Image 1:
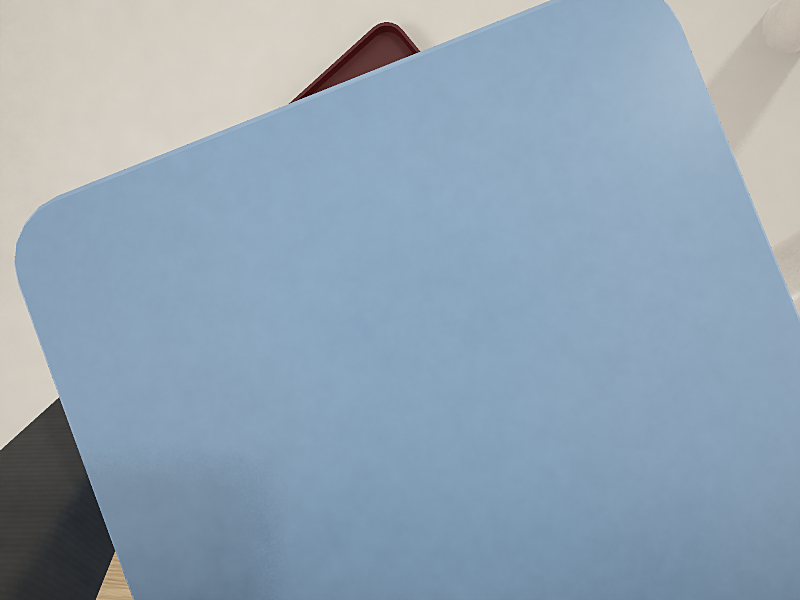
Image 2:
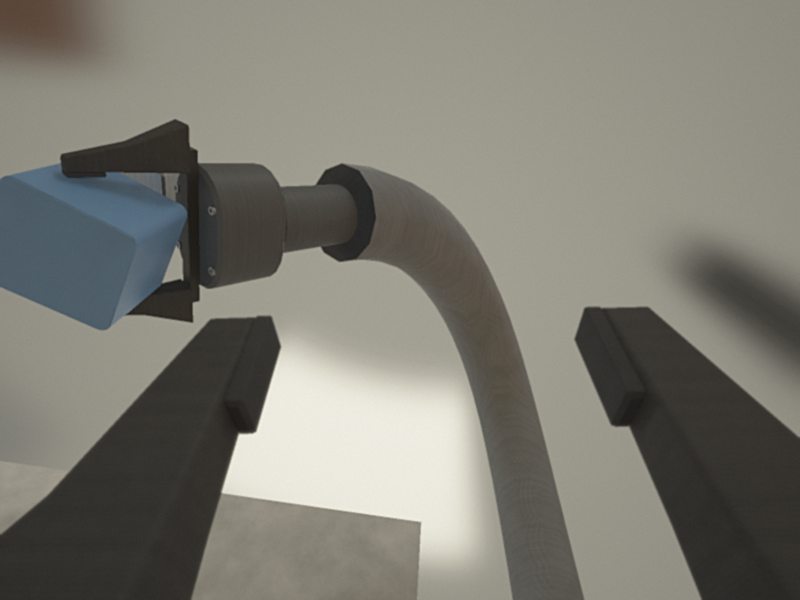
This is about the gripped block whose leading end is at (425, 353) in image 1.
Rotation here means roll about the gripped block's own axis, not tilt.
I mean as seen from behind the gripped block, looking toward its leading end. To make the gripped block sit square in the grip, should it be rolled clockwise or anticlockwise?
Clockwise

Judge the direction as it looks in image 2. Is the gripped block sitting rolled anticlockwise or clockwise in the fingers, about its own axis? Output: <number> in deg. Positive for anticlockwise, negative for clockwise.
-19

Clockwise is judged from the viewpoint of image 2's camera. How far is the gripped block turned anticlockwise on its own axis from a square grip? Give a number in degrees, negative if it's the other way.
-19

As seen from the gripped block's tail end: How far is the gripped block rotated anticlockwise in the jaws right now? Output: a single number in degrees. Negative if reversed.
19
